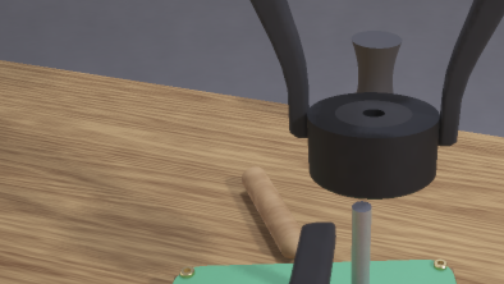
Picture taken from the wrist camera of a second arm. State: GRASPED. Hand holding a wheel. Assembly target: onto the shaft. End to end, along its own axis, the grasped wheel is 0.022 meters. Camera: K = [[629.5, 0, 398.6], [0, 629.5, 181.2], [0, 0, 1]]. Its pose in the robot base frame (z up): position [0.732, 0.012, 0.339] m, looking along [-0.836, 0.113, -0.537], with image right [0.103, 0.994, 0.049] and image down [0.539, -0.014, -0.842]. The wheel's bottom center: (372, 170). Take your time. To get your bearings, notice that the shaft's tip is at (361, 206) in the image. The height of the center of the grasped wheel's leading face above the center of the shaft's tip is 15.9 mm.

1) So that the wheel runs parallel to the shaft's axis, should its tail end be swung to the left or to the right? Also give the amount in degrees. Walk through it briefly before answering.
Bottom at (372, 170)
20 mm back along its center line: (373, 117)
If it were straight, that would be at (374, 120)
The difference has a component of 0.9 px to the left
At about 2.97 px/mm, that's 0.9 / 2.97 = 0.3 mm
Its tail end leans asin(0.3 / 20) = 1° that way, so its bottom points to the right
So: 1° right
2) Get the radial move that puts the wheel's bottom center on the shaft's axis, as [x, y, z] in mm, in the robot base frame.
[-0.9, -3.6, 0.0]
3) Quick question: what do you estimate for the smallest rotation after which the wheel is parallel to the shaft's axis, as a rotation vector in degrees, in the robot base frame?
[0, 6, 0]
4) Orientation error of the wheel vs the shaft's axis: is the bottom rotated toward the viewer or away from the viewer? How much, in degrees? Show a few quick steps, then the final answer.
If it were straight, the wheel would be seen about 58° from end-on
It's seen about 65° from end-on
Its tail end leans 65 - 58 = 7° away from the viewer, so its bottom points toward the viewer
So: 7° toward
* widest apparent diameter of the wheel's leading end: 127 px
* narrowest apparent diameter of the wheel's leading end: 54 px
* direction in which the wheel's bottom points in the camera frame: [-0.03, 0.90, 0.44]
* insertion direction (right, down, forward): [-0.05, 0.84, 0.54]
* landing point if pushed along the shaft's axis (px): (371, 207)
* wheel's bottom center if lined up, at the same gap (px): (362, 169)
